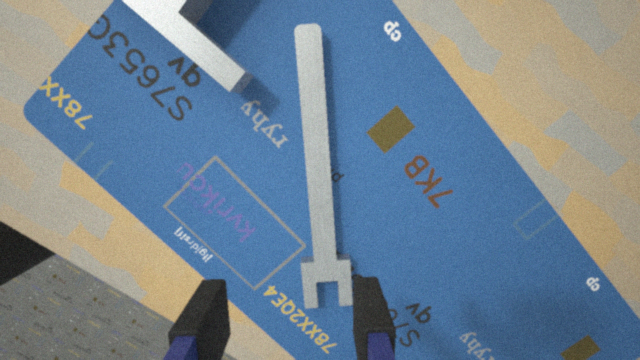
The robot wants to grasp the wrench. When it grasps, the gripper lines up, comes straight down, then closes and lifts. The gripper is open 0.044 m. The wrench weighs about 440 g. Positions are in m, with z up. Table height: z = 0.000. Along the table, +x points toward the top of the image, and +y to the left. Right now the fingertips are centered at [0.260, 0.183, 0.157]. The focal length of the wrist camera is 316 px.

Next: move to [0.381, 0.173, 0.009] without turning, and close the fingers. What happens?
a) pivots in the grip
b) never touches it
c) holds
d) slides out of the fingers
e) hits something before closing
a

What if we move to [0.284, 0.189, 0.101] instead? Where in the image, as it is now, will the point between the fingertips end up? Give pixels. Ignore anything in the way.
[288, 196]

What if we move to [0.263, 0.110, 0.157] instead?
[498, 297]

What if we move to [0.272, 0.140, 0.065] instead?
[370, 197]

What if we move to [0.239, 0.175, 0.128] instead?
[316, 305]

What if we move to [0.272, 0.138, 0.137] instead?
[404, 248]

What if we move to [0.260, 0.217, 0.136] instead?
[215, 275]

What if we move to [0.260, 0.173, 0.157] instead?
[321, 306]

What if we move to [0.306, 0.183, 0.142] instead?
[291, 170]
